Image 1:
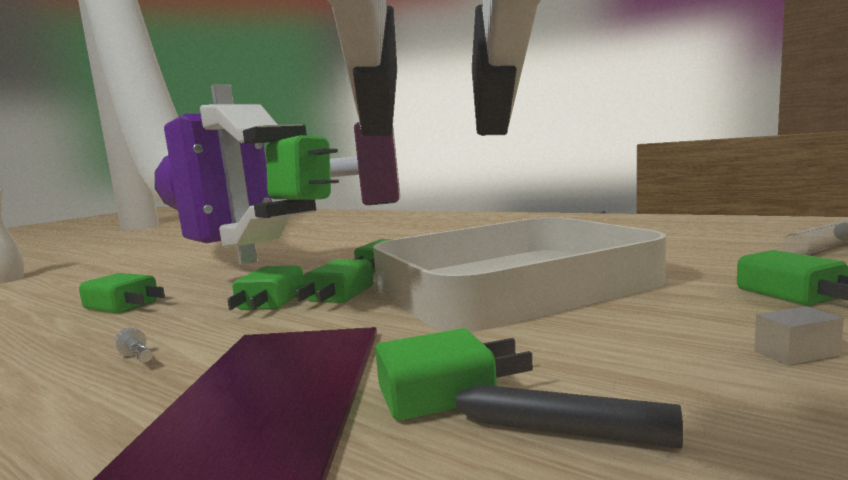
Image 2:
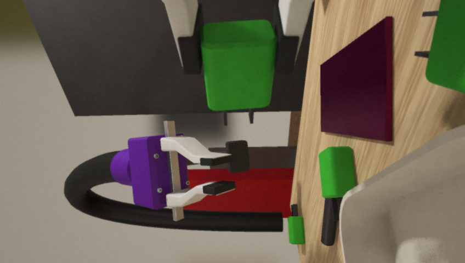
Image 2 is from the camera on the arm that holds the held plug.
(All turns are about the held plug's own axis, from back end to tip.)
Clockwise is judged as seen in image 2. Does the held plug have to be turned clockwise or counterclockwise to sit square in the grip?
Clockwise
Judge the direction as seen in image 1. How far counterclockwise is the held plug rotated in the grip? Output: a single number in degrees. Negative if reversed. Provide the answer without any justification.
-5.9
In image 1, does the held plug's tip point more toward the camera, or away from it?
Toward
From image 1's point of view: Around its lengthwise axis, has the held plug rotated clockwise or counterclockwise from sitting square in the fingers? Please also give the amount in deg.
5.9 degrees clockwise
